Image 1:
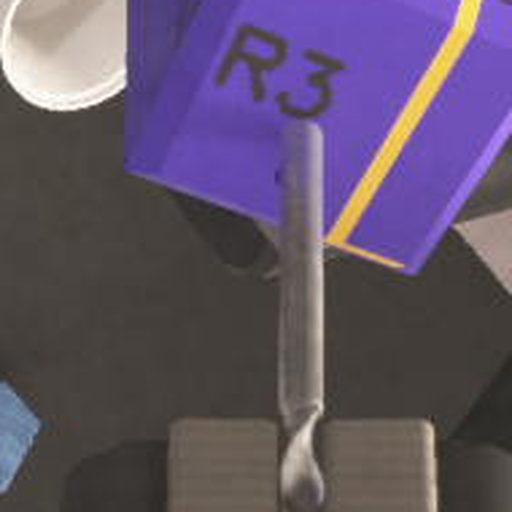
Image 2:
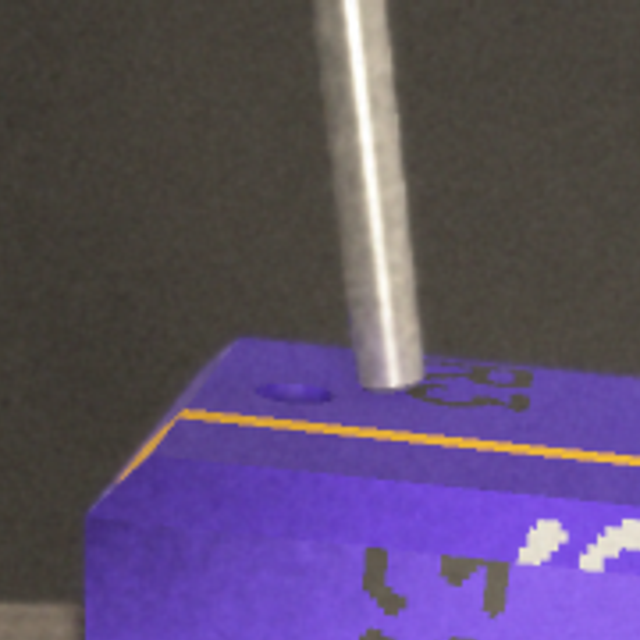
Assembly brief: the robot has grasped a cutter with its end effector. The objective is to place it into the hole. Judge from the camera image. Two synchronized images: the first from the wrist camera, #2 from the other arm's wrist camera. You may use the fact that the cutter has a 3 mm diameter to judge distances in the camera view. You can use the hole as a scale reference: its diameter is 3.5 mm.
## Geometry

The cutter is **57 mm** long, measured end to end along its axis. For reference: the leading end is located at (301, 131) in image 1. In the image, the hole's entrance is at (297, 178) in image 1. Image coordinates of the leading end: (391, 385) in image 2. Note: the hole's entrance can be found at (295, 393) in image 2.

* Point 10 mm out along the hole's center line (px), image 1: (305, 262)
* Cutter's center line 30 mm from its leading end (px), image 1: (301, 469)
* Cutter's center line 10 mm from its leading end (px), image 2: (363, 144)
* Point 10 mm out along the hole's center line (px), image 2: (307, 148)
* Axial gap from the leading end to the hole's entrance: 0.4 mm
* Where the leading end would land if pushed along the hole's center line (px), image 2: (391, 394)
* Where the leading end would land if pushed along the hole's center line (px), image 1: (300, 128)

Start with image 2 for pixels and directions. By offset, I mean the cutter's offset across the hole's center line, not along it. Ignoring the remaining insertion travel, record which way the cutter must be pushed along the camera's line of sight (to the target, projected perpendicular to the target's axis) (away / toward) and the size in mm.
Toward, 1.3 mm

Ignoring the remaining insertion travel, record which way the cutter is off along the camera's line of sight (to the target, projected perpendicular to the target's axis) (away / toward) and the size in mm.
Away, 1.3 mm

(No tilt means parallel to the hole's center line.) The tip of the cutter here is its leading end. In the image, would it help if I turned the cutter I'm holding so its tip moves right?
No

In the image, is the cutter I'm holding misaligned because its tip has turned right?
Yes

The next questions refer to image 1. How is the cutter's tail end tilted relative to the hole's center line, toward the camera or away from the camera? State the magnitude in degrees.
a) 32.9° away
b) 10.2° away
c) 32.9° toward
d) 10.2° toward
b

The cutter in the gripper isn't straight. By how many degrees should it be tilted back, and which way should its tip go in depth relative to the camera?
10.2°, tip away from the camera

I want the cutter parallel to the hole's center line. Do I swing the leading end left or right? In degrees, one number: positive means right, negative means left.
-4.2

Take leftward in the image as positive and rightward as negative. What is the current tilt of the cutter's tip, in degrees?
-4.2°
